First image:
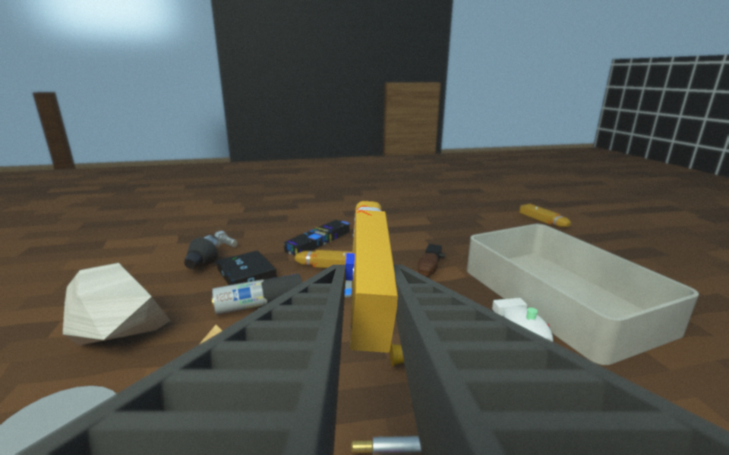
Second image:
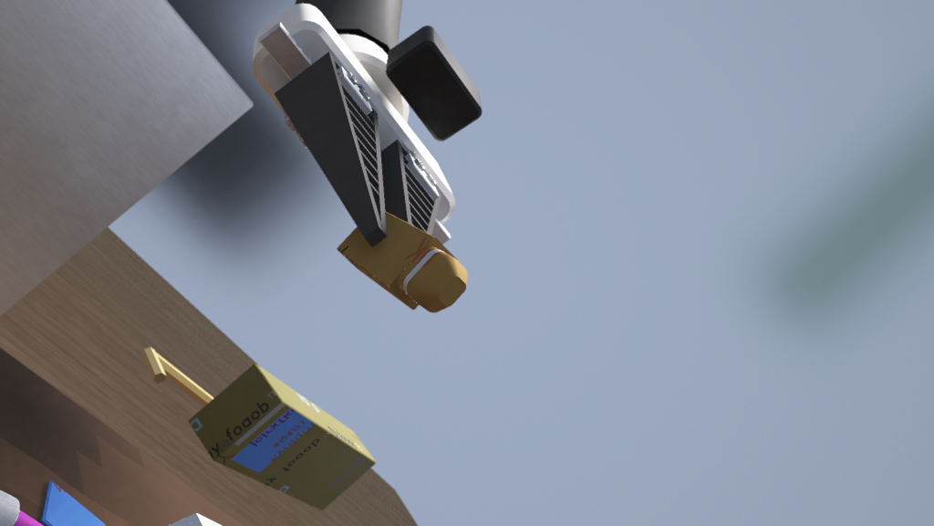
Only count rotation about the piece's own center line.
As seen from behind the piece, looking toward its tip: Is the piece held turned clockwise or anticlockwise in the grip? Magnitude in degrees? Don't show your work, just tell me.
clockwise, 5°
